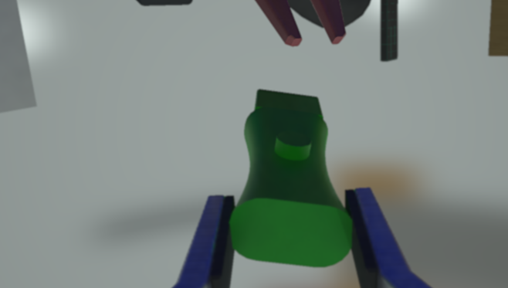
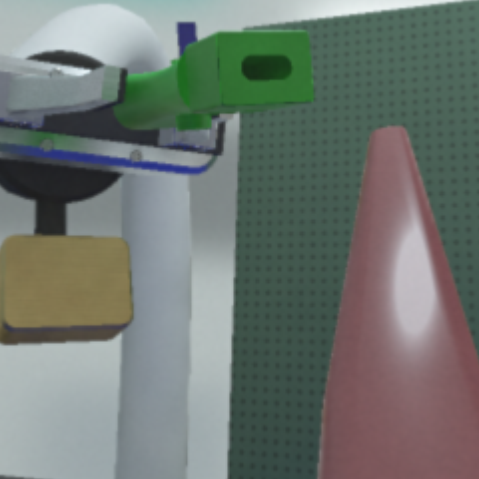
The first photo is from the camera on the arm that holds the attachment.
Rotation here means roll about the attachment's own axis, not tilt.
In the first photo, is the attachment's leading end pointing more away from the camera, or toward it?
Away
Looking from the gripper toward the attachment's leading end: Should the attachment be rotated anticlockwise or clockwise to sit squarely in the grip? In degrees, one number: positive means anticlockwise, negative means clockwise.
+11
